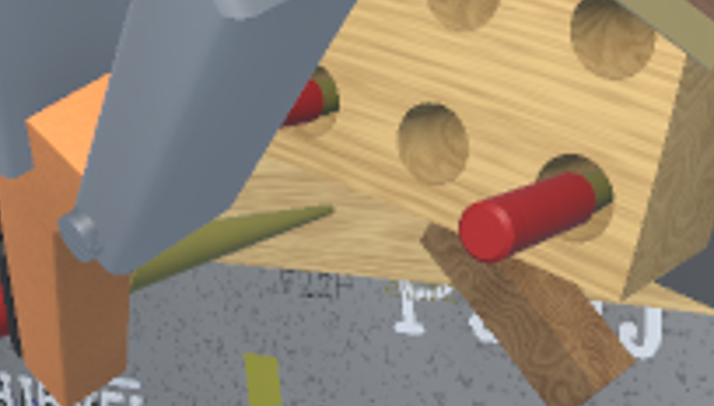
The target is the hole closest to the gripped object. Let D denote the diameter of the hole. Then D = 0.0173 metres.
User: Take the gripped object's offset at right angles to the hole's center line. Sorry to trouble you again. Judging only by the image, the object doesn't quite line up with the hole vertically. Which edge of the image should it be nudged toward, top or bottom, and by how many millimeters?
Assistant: Top, 6.8 mm

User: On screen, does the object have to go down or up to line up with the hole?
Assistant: Up

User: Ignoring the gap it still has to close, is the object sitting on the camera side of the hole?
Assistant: Yes

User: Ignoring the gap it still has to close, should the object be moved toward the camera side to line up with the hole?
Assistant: No
